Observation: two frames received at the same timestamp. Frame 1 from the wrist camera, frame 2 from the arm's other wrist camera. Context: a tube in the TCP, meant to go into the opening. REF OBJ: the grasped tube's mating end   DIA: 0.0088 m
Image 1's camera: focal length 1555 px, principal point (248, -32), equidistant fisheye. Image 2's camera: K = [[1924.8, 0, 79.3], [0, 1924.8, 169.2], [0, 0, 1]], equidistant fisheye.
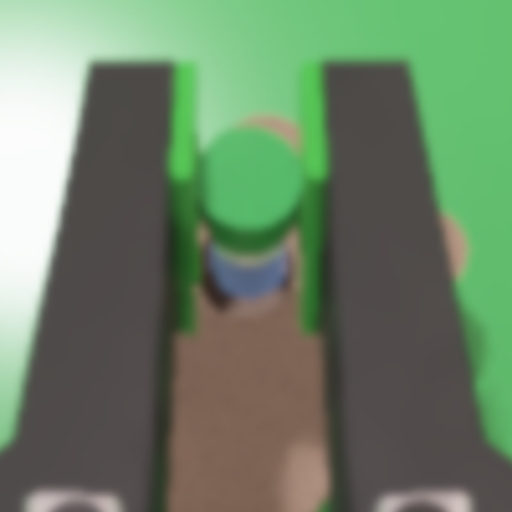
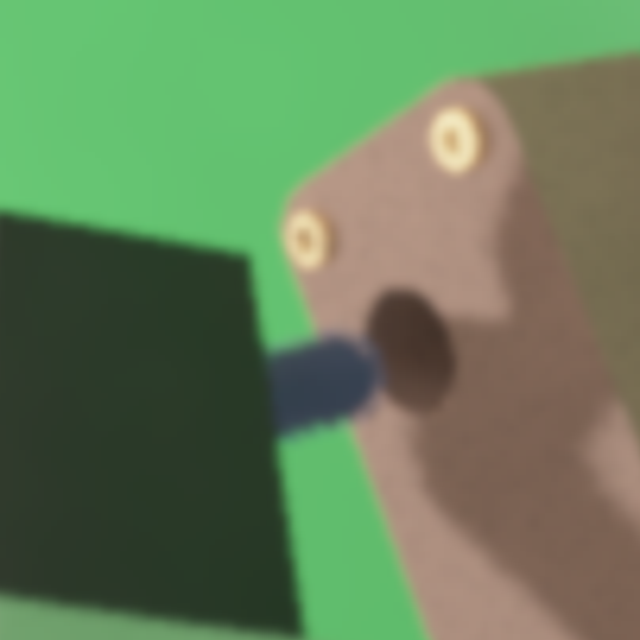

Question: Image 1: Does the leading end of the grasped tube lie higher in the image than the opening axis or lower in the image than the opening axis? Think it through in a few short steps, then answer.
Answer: Tip at (249, 264), opening at (245, 269)
Gap along the axis ≈ 7.7 mm
Pushed straight in, it lands at (249, 280)
Its miss has a component of 10.7 px down in the image
Scale that way ≈ 7.81 px/mm
Offset = 10.7 / 7.81 = 1.4 mm
=> Lower
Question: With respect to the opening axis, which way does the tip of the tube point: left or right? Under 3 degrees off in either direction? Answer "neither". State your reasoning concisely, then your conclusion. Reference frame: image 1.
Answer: Tip at (249, 264)
30 mm back along its center line: (248, 191)
If it were straight, that would be at (249, 191)
The difference has a component of 0.6 px left
At about 9.95 px/mm, that's 0.6 / 9.95 = 0.1 mm
Its rear end leans asin(0.1 / 30) = 0° that way
=> neither
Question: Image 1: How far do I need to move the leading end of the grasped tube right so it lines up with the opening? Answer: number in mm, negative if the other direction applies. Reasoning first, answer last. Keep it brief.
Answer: Tip at (249, 264), opening at (245, 269)
Gap along the axis ≈ 7.7 mm
Pushed straight in, it lands at (249, 280)
Its miss has a component of 4.9 px right
Scale that way ≈ 8.1 px/mm
Offset = 4.9 / 8.1 = 0.6 mm
=> -0.6
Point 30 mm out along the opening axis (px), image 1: (243, 200)
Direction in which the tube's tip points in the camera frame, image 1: [0.00, 0.43, 0.91]
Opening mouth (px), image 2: (406, 352)
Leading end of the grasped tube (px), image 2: (355, 373)
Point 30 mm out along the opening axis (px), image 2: (145, 421)
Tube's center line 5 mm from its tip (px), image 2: (313, 384)
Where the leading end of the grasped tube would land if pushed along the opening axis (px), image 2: (417, 356)
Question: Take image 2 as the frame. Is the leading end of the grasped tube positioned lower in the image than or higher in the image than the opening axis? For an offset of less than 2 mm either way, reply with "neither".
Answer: neither
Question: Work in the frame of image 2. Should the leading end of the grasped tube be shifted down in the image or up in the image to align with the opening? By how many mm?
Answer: 0.6 mm up
